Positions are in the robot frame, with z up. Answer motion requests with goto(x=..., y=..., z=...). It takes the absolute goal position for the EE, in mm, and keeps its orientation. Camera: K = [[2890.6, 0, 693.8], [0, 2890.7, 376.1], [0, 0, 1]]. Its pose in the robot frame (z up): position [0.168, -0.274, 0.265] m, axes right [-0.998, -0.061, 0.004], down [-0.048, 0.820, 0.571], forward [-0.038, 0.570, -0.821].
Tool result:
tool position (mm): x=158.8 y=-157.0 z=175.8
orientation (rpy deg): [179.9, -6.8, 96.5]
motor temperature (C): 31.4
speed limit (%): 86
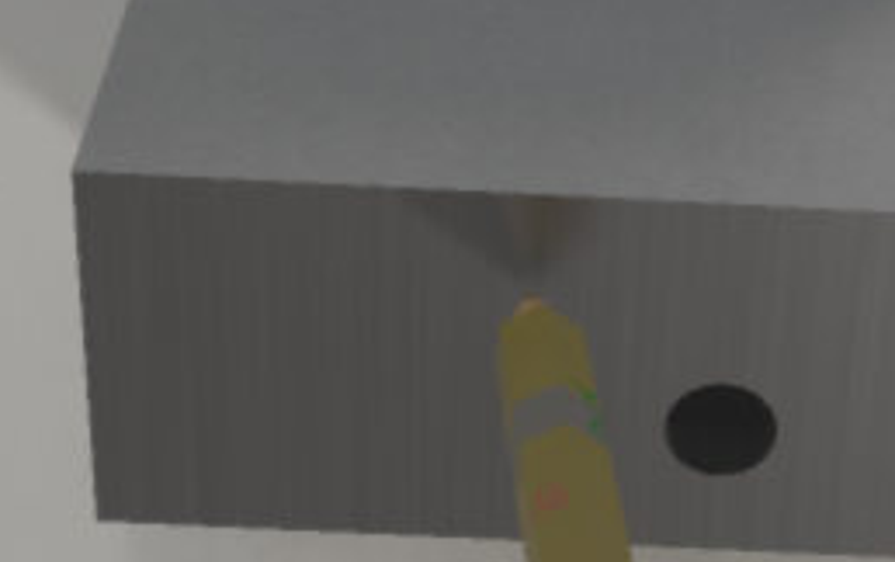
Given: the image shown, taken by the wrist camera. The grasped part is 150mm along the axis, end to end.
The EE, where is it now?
x=158.8 y=-157.0 z=175.8

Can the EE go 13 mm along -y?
goto(x=158.8, y=-170.0, z=175.8)

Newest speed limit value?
86%
